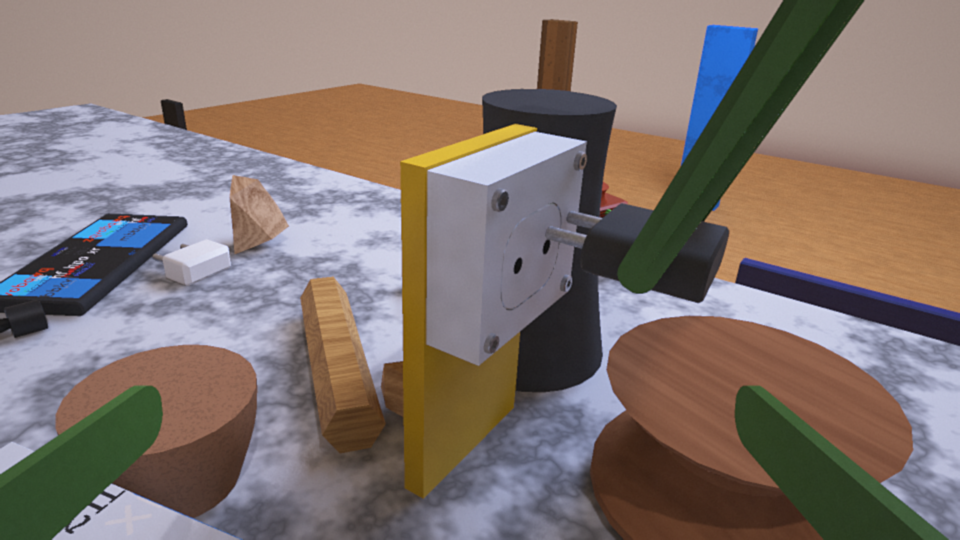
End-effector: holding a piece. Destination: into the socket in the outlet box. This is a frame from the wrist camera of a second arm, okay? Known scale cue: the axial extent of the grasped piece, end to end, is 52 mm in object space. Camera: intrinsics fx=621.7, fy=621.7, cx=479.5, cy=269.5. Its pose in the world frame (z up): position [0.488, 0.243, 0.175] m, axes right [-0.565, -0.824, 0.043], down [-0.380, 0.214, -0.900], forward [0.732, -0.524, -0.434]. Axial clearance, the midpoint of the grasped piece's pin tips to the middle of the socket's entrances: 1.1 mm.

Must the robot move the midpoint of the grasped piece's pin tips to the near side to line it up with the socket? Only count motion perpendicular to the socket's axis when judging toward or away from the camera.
yes
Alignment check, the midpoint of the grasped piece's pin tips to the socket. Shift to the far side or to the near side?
near side
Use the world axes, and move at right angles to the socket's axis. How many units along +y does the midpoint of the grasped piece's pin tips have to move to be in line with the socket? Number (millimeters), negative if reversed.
13
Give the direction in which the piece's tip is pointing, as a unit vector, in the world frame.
[0.89, 0.46, 0.02]
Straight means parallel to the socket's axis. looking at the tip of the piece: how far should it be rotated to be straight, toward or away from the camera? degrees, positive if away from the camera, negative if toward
+5°
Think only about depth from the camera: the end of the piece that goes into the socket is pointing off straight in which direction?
Toward the camera
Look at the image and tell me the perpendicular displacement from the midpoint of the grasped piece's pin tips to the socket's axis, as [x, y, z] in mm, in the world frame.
[-5.5, 13.4, -6.8]
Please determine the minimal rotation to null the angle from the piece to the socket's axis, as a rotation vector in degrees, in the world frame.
[-1, 1, -5]
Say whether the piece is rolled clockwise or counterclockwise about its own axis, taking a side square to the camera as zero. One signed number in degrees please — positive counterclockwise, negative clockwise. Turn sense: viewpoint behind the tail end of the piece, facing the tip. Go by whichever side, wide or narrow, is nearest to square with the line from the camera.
21
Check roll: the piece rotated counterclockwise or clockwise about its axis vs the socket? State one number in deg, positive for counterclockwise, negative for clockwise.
-2
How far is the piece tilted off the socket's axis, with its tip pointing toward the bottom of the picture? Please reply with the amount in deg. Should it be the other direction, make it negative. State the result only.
1
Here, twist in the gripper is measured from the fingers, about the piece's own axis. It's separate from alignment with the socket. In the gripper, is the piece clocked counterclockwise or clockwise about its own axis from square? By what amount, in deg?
clockwise, 6°
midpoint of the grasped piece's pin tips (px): [558, 224]
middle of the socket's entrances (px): [532, 255]
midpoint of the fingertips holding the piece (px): [653, 258]
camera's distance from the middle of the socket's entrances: 20.2 cm
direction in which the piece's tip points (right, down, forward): [-0.88, -0.26, 0.40]
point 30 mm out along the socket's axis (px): [620, 281]
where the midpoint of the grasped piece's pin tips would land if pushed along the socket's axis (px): [555, 223]
